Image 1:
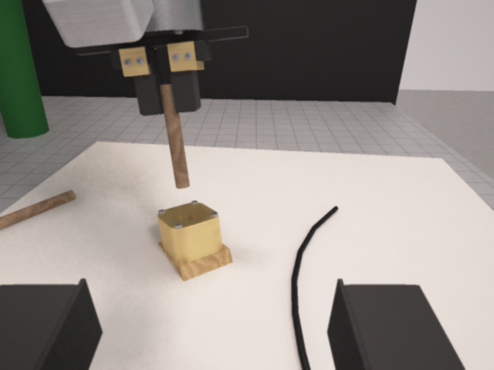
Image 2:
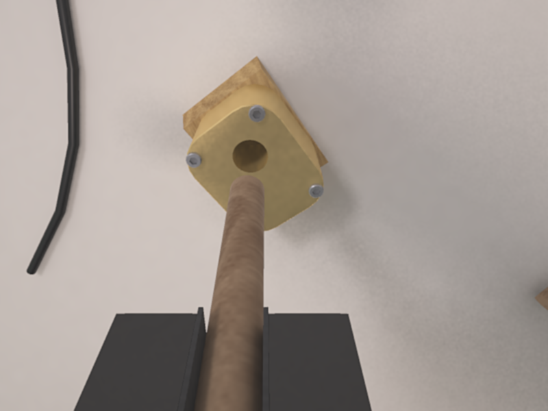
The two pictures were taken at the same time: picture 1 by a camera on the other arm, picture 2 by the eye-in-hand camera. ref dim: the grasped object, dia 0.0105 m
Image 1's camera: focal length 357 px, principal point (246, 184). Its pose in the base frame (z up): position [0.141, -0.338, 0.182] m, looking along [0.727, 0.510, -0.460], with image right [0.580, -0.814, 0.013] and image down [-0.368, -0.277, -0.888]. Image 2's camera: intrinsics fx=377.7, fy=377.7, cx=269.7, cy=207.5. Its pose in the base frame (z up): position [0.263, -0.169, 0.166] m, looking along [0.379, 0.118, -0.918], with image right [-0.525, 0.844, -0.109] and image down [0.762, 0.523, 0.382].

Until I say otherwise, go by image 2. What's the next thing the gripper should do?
It's lined up and straight, so slide it straight in.
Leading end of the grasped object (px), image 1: (183, 186)
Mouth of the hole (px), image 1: (187, 217)
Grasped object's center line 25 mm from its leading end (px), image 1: (177, 153)
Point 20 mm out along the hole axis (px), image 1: (184, 193)
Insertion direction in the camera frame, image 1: [0.09, 0.95, 0.30]
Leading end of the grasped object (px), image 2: (247, 190)
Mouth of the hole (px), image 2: (250, 156)
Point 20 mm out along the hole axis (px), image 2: (248, 182)
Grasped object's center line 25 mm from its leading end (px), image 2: (243, 239)
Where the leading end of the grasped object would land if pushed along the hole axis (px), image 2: (250, 156)
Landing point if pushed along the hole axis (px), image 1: (187, 217)
